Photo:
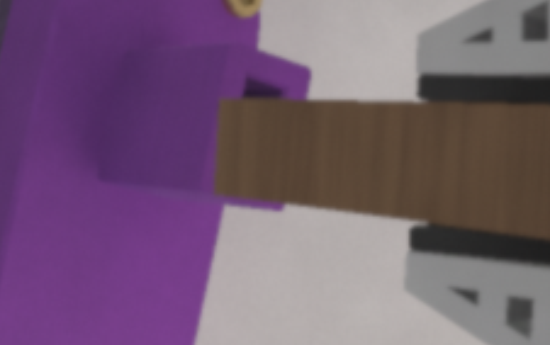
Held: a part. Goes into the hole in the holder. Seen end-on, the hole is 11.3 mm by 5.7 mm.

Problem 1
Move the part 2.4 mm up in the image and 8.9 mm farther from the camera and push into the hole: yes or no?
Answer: No. Roll the part 11 degrees clockwise, as seen from its tail end. Then make that move, and push it straight in.

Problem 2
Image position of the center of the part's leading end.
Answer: (233, 147)

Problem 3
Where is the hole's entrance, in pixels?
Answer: (258, 127)

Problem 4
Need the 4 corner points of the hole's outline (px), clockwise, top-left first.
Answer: (248, 76), (285, 88), (267, 178), (229, 167)

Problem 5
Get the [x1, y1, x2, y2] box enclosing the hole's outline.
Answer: [229, 76, 285, 178]

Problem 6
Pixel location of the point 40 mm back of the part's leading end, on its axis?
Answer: (495, 167)

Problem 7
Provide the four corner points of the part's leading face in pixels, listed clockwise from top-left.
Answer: (217, 97), (255, 100), (249, 195), (211, 194)

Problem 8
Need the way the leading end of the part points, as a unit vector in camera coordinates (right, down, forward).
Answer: [-0.52, -0.09, 0.85]

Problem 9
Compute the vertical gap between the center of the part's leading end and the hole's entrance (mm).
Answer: 7.7 mm

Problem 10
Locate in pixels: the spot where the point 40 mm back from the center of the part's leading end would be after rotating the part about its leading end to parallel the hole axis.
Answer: (496, 160)

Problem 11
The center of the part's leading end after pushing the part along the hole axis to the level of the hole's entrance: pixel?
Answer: (196, 145)
